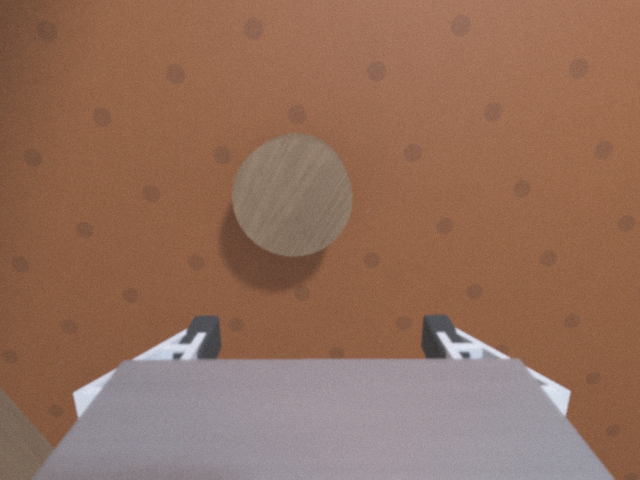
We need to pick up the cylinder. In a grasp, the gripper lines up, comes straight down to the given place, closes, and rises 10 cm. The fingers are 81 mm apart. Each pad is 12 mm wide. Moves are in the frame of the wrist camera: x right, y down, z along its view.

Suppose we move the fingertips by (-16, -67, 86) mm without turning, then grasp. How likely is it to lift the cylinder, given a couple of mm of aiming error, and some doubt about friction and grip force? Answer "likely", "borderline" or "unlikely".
likely
